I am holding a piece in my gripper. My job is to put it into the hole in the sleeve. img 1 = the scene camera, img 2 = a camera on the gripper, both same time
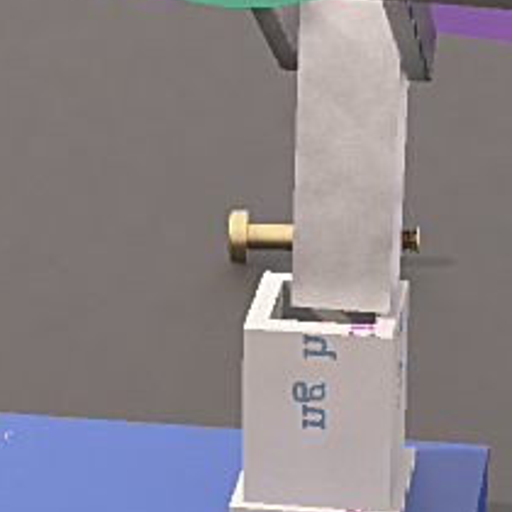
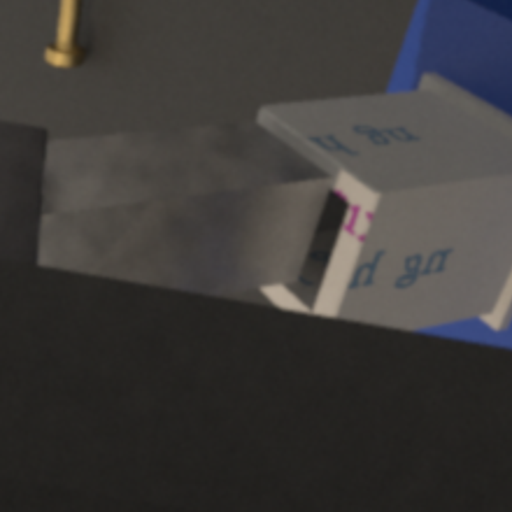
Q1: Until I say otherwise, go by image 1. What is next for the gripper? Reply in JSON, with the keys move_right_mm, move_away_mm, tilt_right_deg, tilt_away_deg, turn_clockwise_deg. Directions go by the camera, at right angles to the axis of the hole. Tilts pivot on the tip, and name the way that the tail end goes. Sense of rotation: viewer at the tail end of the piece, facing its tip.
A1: {"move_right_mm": -3.3, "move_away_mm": -2.4, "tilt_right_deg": -1, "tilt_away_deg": 1, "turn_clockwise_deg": 0}
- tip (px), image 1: (345, 290)
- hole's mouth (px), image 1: (327, 302)
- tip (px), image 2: (276, 200)
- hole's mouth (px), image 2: (289, 225)
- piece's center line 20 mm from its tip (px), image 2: (166, 215)
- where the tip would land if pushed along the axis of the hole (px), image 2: (283, 199)
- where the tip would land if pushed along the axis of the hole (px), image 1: (345, 298)

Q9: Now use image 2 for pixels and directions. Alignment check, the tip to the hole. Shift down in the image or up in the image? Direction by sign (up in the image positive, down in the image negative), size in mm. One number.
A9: -4

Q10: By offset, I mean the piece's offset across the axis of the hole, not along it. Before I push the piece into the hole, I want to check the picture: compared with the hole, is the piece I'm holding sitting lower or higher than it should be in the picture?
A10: higher
